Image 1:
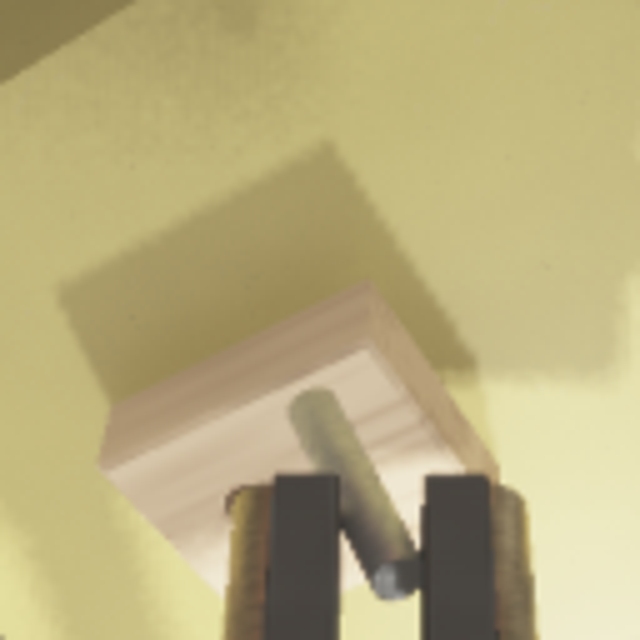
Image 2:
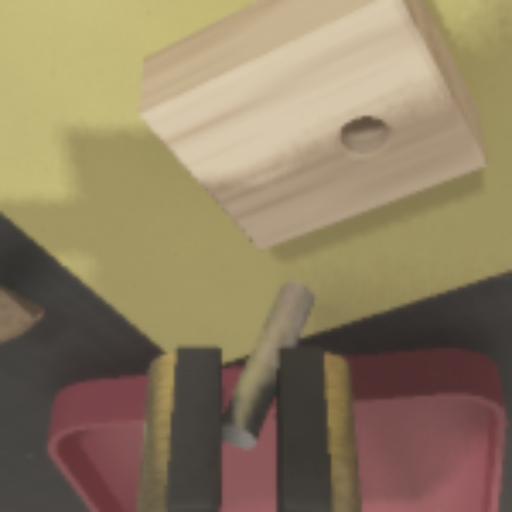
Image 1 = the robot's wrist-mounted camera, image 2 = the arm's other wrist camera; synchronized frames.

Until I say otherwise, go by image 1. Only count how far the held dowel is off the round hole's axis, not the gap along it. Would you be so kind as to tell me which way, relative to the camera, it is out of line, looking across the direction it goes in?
Toward the camera

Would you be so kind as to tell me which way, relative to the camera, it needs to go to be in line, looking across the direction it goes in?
Away from the camera

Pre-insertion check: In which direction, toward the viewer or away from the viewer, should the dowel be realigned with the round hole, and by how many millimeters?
Away from the viewer, 26 mm

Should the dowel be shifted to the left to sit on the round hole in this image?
Yes

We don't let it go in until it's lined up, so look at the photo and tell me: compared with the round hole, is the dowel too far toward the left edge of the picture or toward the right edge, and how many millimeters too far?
Toward the right edge, 6 mm

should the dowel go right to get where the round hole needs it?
no

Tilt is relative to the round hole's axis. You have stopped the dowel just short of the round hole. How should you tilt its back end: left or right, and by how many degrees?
Left, 19.9°

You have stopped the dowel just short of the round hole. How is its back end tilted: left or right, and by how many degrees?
Right, 19.9°

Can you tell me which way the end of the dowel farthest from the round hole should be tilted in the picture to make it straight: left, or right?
Left
